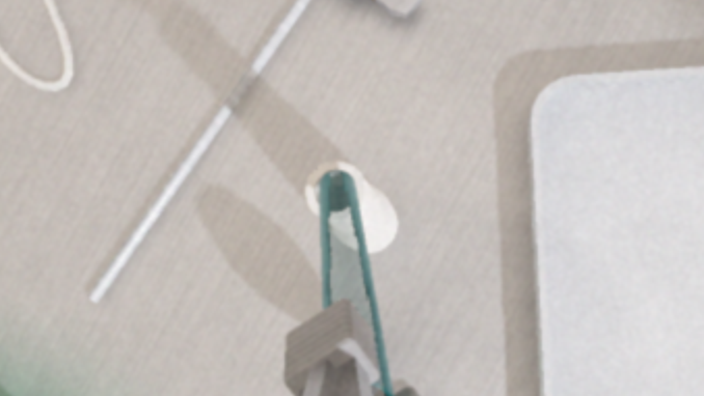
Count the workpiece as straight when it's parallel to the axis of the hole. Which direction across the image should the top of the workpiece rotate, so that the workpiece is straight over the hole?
Left
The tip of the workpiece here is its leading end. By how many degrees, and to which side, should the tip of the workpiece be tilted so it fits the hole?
8.4° to the right
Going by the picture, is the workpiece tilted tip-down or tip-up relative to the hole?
tip-up
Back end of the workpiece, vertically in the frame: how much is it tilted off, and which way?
23.9°, down
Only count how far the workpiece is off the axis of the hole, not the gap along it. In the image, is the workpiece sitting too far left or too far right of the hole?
Right
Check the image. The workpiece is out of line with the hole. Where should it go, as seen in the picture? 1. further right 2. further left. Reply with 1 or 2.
2
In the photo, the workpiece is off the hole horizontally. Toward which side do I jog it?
The left side
